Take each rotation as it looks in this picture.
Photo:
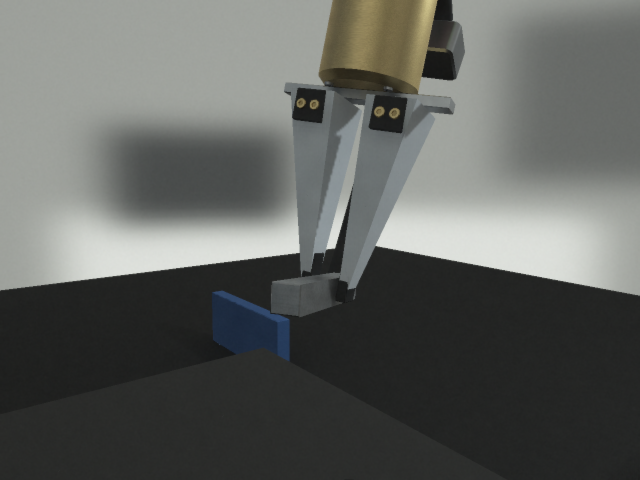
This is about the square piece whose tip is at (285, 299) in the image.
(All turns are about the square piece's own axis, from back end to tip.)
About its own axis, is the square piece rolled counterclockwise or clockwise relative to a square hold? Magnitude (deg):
Counterclockwise, 9 degrees

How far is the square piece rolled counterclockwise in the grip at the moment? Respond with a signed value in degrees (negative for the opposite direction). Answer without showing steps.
9
